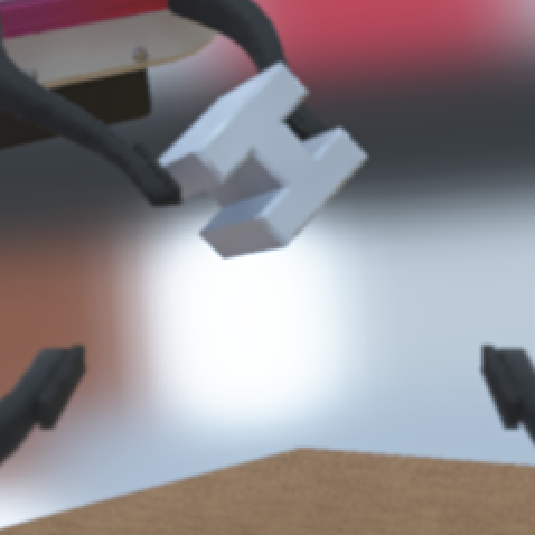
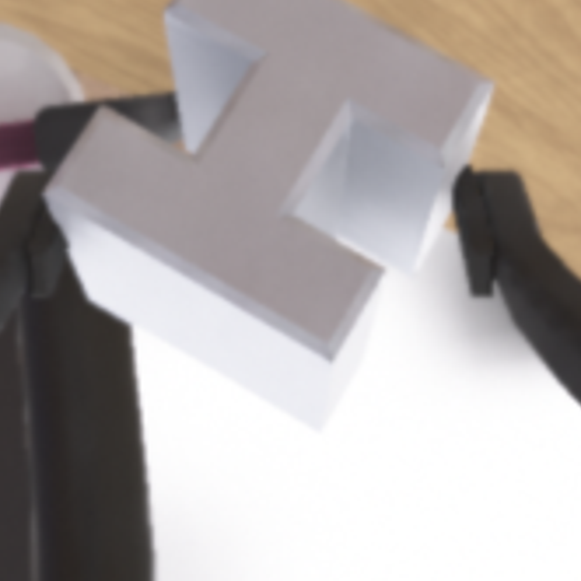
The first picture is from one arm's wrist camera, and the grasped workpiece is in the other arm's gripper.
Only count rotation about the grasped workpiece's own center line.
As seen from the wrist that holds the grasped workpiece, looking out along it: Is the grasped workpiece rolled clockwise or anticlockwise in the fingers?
clockwise
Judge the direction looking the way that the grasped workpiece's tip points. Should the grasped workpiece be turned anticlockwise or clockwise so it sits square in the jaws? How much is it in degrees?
anticlockwise, 30 deg
